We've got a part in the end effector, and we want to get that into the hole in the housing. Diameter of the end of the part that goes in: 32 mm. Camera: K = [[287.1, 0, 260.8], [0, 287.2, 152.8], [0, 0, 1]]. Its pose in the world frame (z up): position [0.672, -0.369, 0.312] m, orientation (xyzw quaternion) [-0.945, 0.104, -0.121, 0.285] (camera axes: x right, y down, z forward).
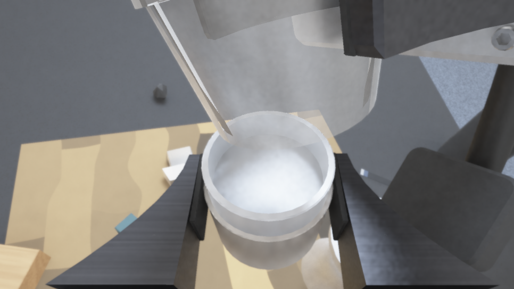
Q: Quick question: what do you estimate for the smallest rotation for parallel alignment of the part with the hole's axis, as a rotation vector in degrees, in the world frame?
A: [23, 8, 3]

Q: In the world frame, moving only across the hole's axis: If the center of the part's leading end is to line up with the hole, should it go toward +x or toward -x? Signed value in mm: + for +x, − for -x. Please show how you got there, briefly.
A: Move to the right ≈ -5.3 mm, along [0.92, -0.33, 0.19]
Move further from the camera ≈ 6.4 mm, along [0.34, 0.94, -0.01]
x: -5.3 × 0.92 + 6.4 × 0.34 = -2.7 mm
So: -2.7

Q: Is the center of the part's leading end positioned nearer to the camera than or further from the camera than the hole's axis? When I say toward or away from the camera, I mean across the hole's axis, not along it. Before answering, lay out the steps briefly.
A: Leading end at (292, 105), hole at (268, 157)
Gap along the axis ≈ 28.0 mm
Pushed straight in, it lands at (285, 176)
Its miss has a component of 18.4 px nearer to the camera
Scale that way ≈ 2.87 px/mm
Offset = 18.4 / 2.87 = 6.4 mm
So: nearer

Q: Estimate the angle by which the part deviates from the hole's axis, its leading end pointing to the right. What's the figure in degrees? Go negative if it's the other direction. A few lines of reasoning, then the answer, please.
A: Leading end at (292, 105)
10 mm back along its center line: (282, 57)
If it were straight, that would be at (296, 64)
The difference has a component of 13.8 px to the left
At about 5.51 px/mm, that's 13.8 / 5.51 = 2.5 mm
Its tail end leans asin(2.5 / 10) = 14° that way, so its leading end points to the right
So: 14

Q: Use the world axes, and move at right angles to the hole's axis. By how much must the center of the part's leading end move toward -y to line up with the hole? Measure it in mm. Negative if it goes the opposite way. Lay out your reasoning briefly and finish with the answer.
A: Move to the right ≈ -5.3 mm, along [0.92, -0.33, 0.19]
Move further from the camera ≈ 6.4 mm, along [0.34, 0.94, -0.01]
y: -5.3 × -0.33 + 6.4 × 0.94 = 7.8 mm
So: -7.8

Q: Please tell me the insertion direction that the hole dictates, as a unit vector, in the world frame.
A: [0.18, -0.07, -0.98]

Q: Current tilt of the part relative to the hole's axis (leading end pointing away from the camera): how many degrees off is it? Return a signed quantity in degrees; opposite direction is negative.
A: -20

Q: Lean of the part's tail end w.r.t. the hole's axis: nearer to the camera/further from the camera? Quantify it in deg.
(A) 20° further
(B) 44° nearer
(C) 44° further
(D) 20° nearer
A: A

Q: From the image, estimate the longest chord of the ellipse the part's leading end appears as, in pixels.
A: 161 px

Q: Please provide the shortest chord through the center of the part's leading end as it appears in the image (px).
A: 68 px

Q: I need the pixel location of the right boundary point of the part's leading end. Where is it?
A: (373, 89)

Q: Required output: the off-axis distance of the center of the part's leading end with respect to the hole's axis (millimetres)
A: 8.3 mm
